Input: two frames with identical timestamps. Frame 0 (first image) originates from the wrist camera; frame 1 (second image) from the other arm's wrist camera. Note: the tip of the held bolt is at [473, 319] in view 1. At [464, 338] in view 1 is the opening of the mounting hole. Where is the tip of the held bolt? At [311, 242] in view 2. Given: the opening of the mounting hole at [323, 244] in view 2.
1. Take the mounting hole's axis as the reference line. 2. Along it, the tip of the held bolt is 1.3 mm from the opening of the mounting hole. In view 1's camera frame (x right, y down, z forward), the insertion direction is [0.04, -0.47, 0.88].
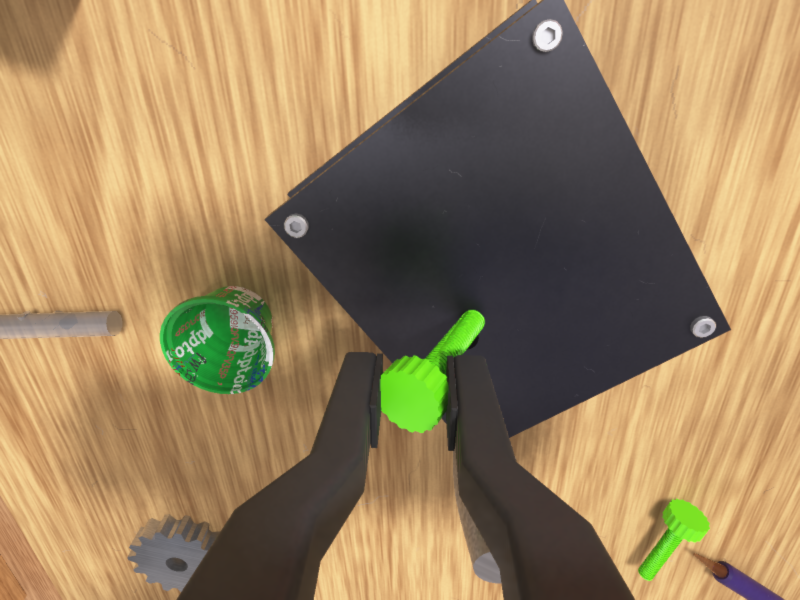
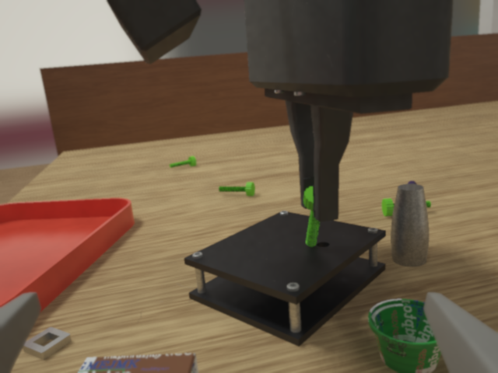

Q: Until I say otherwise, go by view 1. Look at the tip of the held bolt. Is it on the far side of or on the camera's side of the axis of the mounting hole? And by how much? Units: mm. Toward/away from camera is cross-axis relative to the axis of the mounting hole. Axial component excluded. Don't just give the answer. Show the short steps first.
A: View 1: tip at [473, 319], mounting hole at [464, 338]
View 2: tip at [311, 242], mounting hole at [323, 244]
Let g be the gap along the axis, d the offset away from view 1's camera, and s the offset to the right in view 1
s ≈ 3.1 mm
In view 1 it looks -4.3 mm out along the axis: 0.54 g + 0.84 d - 0.02 s = -4.3
In view 2 it looks 1.0 mm out along the axis: 0.92 g + 0.21 d + 0.34 s = 1.0
Solving: g = 1.3 mm, d = -5.9 mm
Answer: 5.9 mm to the camera's side
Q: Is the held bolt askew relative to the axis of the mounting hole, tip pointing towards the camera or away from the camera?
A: away
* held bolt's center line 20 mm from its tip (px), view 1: [441, 359]
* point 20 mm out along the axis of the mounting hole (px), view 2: [321, 211]
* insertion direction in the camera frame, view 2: [0.08, 0.96, 0.27]
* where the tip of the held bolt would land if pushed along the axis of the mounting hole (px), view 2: [311, 245]
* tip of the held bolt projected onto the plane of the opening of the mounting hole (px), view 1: [473, 317]
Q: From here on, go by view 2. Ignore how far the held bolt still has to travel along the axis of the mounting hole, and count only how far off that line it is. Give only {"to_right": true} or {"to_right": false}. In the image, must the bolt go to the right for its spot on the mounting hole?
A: {"to_right": true}
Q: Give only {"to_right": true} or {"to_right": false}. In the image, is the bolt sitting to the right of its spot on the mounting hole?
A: {"to_right": false}
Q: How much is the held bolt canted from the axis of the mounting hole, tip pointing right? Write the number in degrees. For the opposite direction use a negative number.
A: -8
